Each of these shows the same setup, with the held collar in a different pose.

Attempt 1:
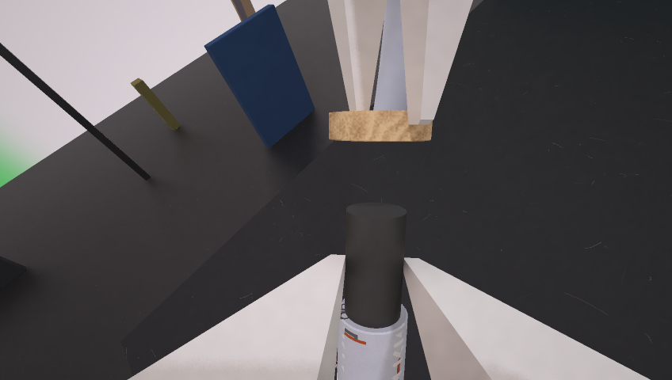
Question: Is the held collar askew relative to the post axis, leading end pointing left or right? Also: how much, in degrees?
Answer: 0°
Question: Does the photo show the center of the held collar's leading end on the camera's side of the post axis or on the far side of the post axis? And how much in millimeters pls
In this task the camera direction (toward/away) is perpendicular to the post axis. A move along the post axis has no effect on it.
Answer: 0.0 mm

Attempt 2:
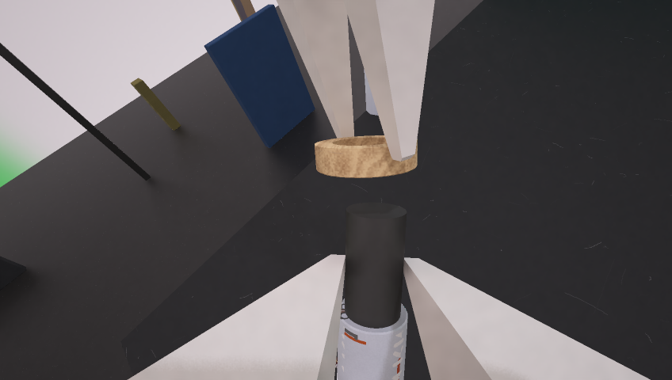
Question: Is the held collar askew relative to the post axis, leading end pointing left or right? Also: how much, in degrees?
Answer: 3° right
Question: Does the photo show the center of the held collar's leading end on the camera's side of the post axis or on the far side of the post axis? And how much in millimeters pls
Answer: 1.9 mm to the camera's side

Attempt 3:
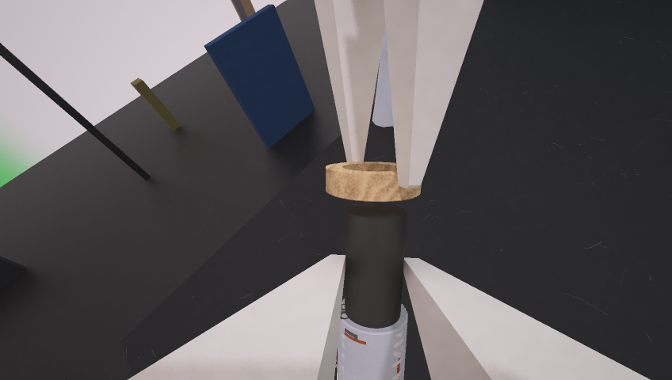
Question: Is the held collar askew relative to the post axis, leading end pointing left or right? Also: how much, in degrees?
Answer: 0°
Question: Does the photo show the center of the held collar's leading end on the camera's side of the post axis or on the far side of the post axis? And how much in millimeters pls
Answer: 3.3 mm to the far side

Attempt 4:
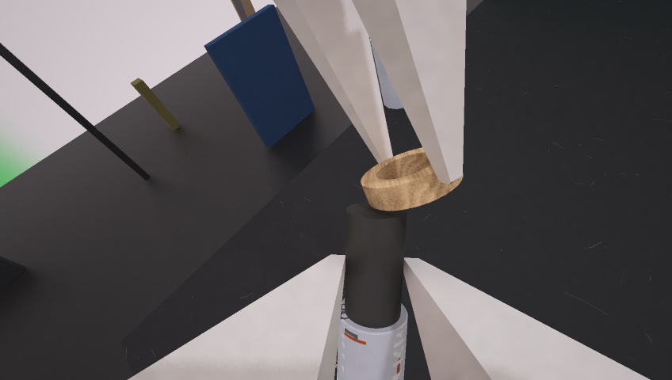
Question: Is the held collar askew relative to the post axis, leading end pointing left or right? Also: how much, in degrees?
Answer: 21° right
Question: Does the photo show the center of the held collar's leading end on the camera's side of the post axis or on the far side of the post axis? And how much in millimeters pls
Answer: 5.9 mm to the far side

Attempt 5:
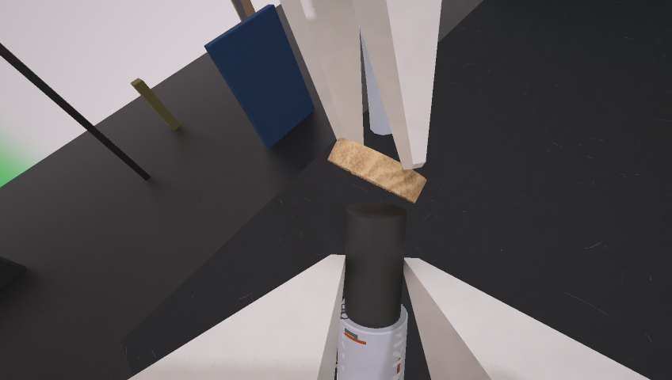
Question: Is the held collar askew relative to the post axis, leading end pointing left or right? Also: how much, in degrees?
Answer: 25° left
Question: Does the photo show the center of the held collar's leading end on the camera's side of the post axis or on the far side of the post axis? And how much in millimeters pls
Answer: 0.1 mm to the far side

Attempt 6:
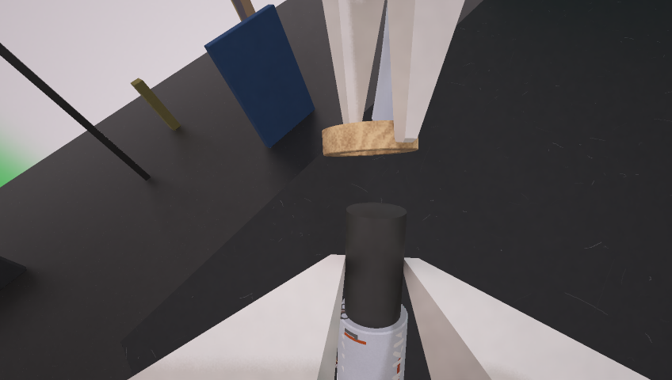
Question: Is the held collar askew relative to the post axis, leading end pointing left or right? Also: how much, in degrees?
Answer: 4° right
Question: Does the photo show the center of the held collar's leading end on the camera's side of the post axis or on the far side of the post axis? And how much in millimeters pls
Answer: 6.2 mm to the far side
